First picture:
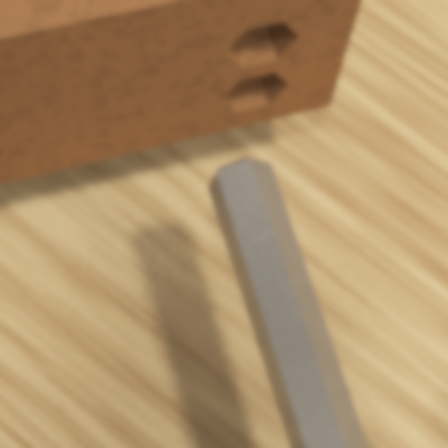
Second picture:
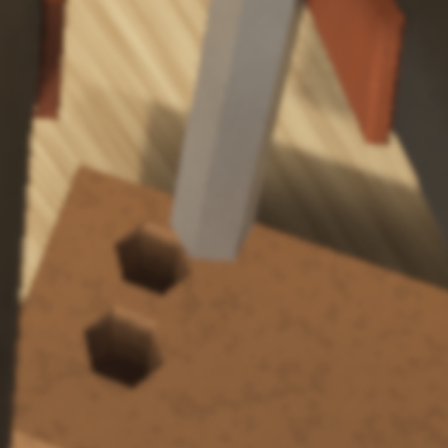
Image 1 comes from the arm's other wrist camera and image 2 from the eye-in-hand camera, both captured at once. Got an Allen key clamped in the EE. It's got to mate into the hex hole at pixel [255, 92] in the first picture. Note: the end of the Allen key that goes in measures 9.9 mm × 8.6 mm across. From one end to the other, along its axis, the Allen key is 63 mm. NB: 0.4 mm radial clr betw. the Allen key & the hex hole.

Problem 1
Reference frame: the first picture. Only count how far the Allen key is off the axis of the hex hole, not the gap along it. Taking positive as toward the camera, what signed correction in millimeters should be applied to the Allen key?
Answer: -2.6 mm

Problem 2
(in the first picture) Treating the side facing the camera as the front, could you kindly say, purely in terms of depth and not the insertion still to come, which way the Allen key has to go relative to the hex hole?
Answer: Toward the back

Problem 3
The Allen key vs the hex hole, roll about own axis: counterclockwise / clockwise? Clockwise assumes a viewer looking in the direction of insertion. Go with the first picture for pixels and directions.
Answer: Counterclockwise

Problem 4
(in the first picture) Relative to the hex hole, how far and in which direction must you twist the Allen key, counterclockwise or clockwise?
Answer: Twist it 17° clockwise.

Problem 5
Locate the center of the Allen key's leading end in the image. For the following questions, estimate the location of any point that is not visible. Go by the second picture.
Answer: (210, 230)

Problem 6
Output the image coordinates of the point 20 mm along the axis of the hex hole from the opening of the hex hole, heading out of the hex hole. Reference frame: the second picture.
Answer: (167, 168)

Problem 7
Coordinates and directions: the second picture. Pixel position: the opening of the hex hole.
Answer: (152, 258)

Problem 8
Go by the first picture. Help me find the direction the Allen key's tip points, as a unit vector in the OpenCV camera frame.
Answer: [-0.29, -0.91, 0.30]

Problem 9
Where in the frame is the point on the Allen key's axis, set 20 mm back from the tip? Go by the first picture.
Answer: (279, 297)

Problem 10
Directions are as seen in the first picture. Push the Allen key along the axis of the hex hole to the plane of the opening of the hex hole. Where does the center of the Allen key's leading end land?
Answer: (213, 98)

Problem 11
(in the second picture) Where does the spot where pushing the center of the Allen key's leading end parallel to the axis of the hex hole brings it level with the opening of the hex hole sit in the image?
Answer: (198, 284)

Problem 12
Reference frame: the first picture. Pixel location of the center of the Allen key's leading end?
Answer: (237, 171)

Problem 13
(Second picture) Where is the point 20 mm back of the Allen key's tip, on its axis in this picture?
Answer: (230, 131)

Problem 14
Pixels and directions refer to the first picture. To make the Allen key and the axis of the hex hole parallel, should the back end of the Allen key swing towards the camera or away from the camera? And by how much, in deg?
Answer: 0°
